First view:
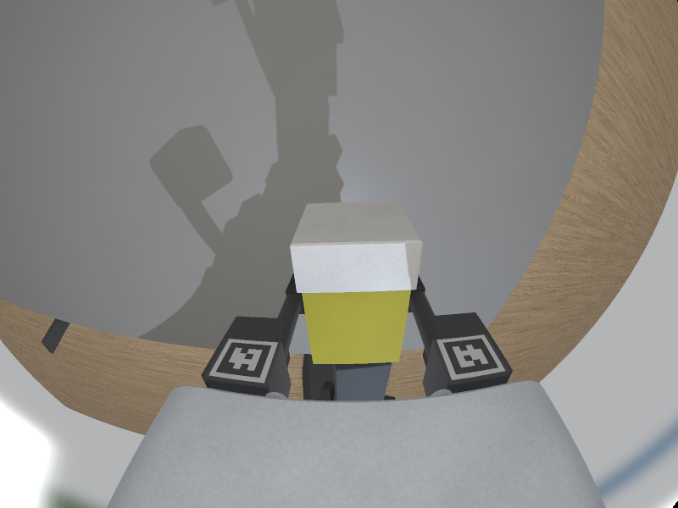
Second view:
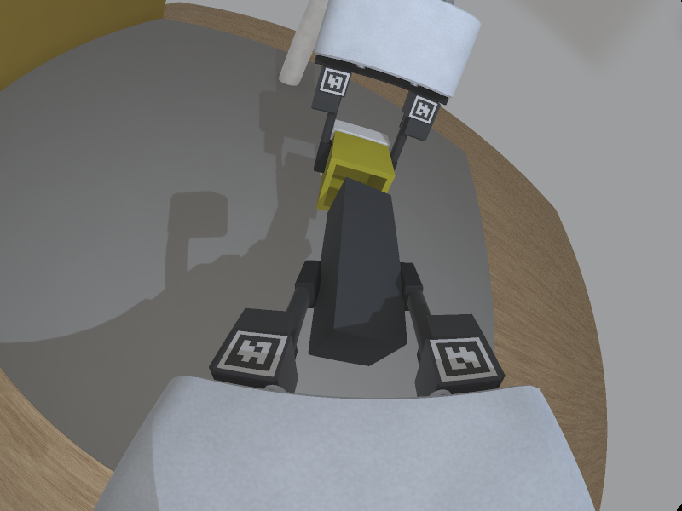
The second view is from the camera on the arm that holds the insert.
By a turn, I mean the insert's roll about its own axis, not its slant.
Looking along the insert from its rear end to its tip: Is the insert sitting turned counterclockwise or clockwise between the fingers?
clockwise

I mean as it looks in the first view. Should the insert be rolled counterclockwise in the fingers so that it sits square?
no

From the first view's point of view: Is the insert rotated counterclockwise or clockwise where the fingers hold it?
counterclockwise

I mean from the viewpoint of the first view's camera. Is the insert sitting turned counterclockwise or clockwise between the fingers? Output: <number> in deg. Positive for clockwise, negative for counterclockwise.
-25
